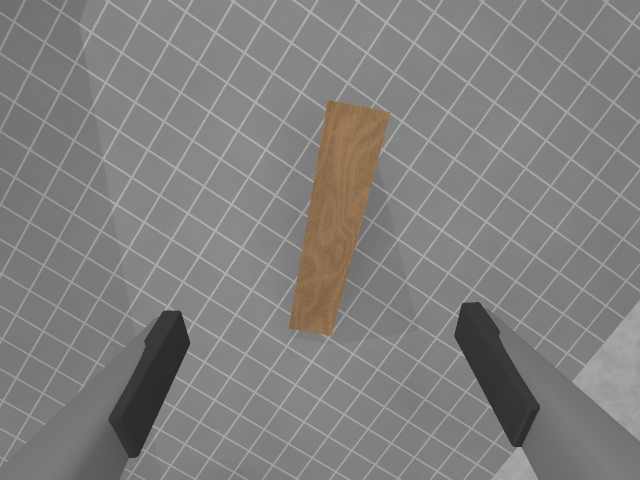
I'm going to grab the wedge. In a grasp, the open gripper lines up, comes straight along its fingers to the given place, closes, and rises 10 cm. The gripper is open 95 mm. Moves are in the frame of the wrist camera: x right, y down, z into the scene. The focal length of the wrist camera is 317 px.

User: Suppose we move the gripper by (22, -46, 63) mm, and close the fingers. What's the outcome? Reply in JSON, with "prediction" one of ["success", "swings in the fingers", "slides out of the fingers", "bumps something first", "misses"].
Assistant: {"prediction": "success"}

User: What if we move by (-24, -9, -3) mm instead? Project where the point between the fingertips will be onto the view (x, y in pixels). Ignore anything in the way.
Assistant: (252, 299)

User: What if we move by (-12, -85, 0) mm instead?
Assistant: (288, 82)

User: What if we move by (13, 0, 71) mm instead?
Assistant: (342, 291)
